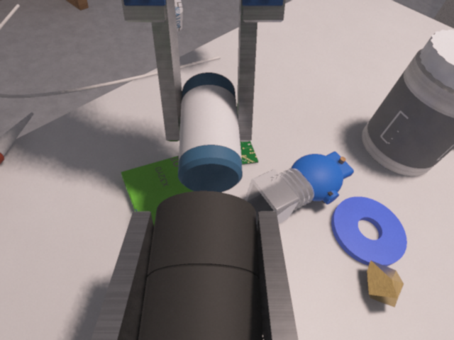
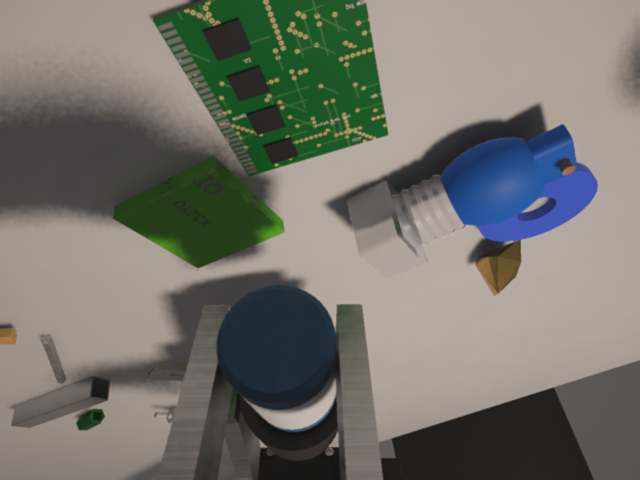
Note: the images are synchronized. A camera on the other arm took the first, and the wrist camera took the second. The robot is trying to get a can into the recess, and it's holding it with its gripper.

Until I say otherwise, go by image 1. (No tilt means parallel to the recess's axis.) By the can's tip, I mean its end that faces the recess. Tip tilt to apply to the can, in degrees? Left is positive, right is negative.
+3°

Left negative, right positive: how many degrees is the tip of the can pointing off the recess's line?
3°

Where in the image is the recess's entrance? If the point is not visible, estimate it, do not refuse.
(206,215)

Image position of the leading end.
(210,179)

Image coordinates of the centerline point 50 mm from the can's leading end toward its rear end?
(209,105)

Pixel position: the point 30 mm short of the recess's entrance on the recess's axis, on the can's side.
(208,161)

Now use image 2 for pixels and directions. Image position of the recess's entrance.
(293,391)

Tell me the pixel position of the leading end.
(295,387)

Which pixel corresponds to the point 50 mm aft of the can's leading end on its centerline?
(280,350)

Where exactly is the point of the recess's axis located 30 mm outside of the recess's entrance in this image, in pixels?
(290,373)

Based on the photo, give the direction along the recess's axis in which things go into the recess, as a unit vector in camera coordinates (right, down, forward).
[-0.01, 0.50, 0.87]

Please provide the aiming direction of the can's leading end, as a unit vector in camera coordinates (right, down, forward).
[0.04, 0.50, 0.87]

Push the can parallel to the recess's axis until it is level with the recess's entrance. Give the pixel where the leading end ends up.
(297,396)

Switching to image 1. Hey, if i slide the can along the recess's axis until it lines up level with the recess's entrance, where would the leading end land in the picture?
(209,213)
